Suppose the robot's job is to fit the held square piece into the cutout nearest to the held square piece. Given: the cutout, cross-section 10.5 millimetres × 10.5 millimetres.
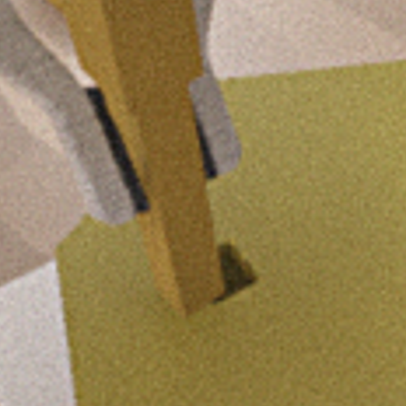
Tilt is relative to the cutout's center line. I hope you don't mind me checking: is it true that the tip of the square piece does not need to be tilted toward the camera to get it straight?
Yes

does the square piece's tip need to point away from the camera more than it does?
yes

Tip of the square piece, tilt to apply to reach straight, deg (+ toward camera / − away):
-4.3°

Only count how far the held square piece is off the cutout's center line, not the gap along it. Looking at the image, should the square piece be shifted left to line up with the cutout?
No

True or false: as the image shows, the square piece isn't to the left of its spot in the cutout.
False

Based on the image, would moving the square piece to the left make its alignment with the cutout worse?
Yes

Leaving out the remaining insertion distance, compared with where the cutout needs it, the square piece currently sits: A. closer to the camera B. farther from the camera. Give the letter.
A

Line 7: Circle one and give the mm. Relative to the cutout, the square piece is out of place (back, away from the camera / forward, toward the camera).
Forward, toward the camera, 4.8 mm

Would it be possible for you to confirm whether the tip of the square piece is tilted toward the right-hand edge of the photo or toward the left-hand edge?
It is tilted toward the right-hand edge.

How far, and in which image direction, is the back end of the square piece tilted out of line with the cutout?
6.7° to the left

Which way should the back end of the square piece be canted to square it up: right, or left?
It should be canted right.
